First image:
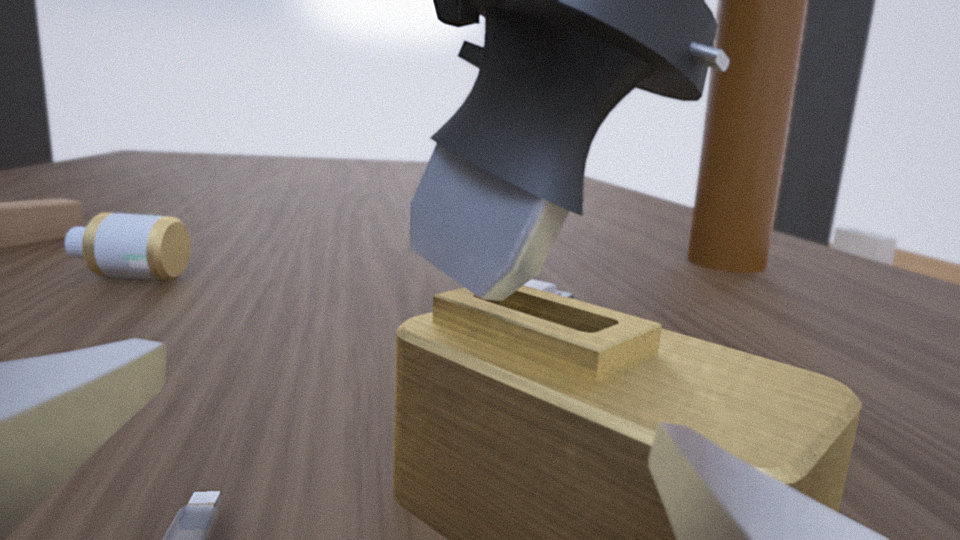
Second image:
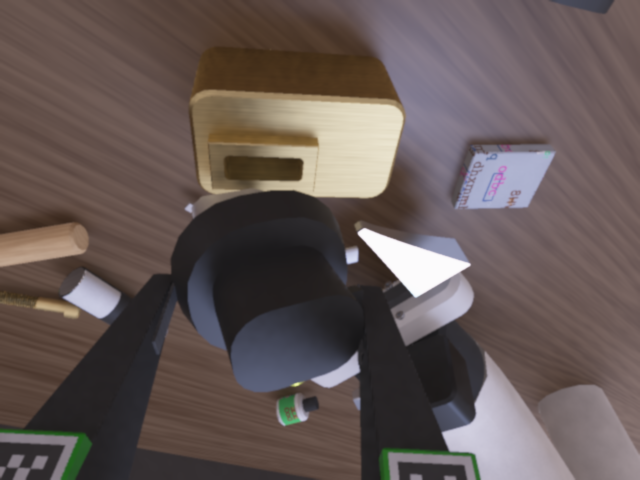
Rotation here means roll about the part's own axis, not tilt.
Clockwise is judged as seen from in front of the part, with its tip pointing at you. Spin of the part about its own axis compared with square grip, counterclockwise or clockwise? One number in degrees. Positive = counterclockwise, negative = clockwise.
-4

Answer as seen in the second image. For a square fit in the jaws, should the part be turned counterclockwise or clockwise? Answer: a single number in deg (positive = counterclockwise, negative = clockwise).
-4

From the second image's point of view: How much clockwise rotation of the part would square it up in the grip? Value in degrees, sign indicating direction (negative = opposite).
+4

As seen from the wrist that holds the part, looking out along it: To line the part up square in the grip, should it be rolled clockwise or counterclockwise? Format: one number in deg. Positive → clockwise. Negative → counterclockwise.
+4
